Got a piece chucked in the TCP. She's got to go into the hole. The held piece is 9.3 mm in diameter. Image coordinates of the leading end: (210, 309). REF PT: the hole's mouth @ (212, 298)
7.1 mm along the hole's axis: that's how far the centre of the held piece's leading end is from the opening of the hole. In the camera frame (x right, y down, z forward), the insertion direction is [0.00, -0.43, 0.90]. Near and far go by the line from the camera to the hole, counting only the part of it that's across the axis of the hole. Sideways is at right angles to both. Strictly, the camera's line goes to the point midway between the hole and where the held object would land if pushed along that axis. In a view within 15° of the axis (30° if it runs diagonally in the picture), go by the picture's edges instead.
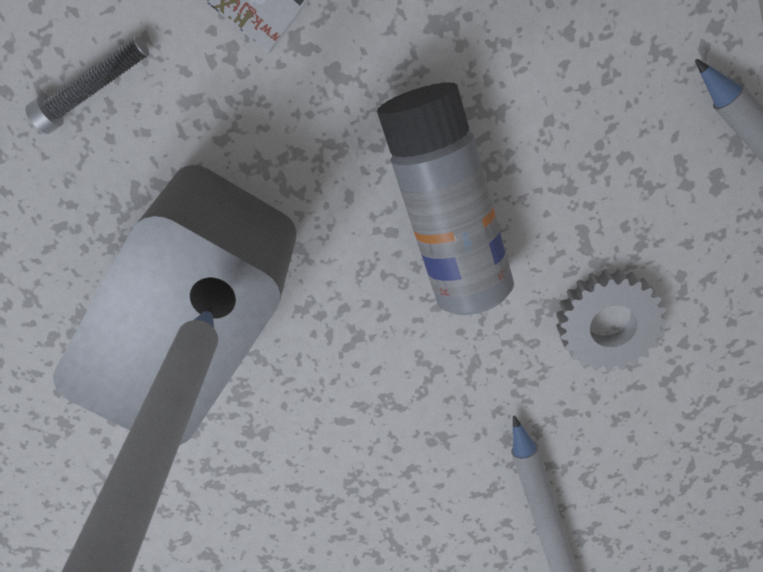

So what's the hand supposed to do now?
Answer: It's lined up and straight, so push it straight in.
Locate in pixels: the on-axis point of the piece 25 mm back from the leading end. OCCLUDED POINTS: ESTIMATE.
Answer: (186, 363)
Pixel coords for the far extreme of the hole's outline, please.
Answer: (204, 316)
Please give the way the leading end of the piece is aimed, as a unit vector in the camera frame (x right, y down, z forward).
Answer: [0.00, -0.43, 0.90]
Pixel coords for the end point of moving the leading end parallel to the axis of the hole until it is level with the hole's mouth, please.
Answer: (215, 296)
